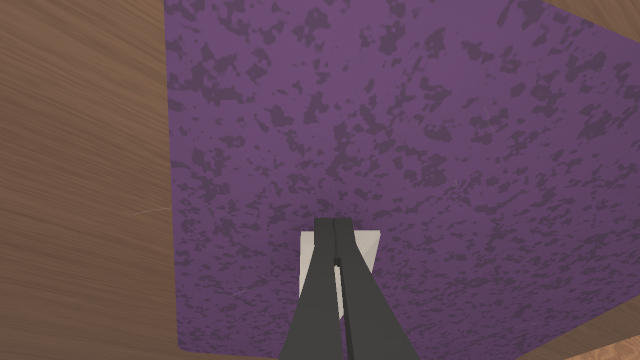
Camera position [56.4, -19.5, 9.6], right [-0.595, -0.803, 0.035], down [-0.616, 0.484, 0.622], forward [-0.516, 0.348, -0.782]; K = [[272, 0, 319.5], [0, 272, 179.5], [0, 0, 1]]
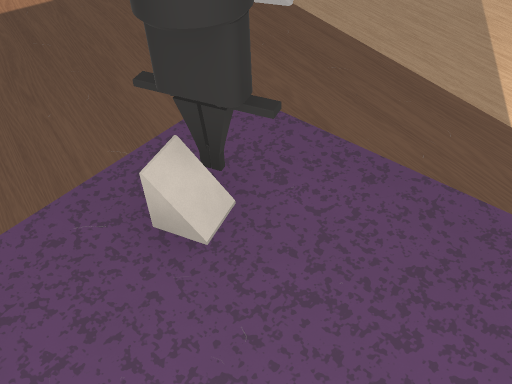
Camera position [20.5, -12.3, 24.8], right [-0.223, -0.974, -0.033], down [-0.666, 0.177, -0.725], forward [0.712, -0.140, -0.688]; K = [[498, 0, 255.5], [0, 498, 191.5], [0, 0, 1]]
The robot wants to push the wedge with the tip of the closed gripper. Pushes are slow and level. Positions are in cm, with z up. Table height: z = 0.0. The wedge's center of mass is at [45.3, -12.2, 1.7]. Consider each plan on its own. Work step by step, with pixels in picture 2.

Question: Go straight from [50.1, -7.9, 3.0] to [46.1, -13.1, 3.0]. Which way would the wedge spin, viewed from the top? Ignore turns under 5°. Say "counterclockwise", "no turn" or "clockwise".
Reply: Center of mass: [184, 194]
Path: [112, 147] to [192, 170]
Looking along the push, its line passes 1.2 cm left of the center of mass.
Pushing on the left turns it clockwise.
Answer: clockwise

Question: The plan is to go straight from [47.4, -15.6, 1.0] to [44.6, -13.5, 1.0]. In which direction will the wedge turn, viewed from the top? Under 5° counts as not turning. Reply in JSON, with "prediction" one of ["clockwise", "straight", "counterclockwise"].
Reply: Center of mass: [184, 194]
Path: [228, 174] to [204, 206]
Looking along the push, its line passes 1.4 cm left of the center of mass.
Pushing on the left turns it clockwise.
Answer: {"prediction": "clockwise"}

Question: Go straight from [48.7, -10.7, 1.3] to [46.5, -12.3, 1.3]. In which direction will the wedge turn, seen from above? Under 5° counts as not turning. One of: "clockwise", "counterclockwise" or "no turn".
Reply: Center of mass: [184, 194]
Path: [158, 170] to [182, 187]
Looking along the push, its line passes 0.7 cm left of the center of mass.
Pushing on the left turns it clockwise.
Answer: clockwise
